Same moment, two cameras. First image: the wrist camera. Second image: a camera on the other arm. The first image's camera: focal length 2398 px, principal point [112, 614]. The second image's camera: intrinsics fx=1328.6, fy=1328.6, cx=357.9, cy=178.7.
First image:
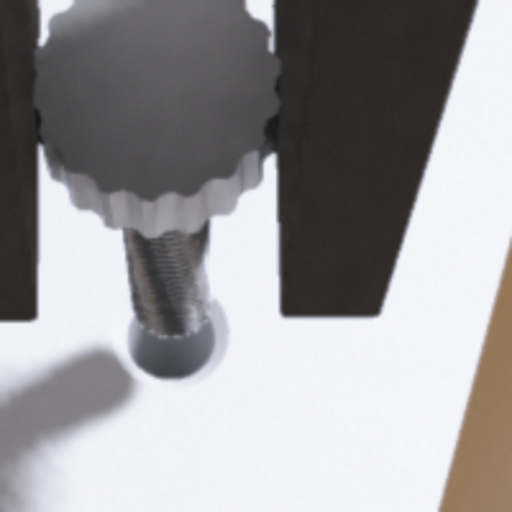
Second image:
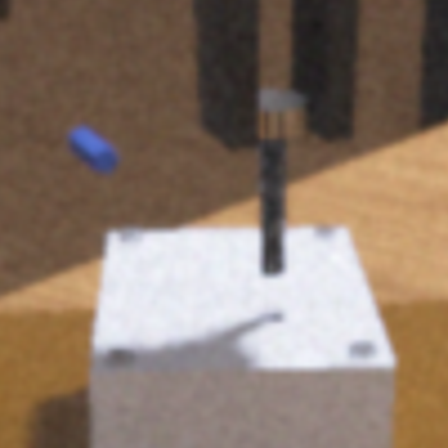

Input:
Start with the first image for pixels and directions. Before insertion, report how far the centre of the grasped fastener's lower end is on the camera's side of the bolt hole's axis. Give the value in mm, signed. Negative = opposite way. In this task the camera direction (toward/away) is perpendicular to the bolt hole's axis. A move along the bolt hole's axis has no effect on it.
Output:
1.5

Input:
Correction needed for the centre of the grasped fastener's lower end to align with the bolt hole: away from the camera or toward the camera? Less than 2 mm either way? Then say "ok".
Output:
ok

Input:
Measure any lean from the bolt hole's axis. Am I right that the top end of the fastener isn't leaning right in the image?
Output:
Yes

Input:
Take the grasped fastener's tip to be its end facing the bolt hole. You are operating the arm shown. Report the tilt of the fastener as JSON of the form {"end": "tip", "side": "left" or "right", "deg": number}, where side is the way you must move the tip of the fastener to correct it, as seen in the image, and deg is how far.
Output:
{"end": "tip", "side": "left", "deg": 2}

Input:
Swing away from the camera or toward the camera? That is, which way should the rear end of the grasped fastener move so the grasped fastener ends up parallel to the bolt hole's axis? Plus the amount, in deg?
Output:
away, 4°

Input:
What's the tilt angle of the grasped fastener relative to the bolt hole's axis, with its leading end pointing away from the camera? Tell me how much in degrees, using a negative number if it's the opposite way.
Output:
4
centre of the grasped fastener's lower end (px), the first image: [172, 300]
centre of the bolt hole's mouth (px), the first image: [170, 333]
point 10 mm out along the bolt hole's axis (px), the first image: [171, 282]
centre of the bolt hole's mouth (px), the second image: [269, 314]
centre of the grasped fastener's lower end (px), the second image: [272, 273]
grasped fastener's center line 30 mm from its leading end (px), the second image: [272, 140]
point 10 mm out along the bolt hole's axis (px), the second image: [270, 271]
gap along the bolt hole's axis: 10.1 mm
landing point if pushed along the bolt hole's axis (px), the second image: [272, 317]
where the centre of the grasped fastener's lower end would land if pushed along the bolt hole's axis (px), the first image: [171, 351]

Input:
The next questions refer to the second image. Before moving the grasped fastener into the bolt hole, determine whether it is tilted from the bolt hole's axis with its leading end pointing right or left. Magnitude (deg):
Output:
0°

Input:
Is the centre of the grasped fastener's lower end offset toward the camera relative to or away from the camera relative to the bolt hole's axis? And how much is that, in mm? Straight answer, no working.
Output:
toward, 1.3 mm

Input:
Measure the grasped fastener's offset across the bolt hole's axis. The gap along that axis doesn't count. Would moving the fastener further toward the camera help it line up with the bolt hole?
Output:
No
